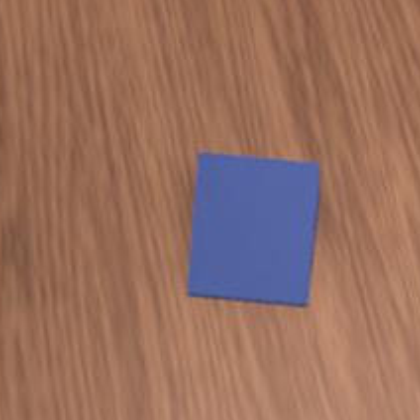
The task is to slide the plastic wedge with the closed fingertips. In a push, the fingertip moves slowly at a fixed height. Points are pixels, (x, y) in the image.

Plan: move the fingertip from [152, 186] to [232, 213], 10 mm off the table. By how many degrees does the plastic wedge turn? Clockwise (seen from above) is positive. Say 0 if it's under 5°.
0
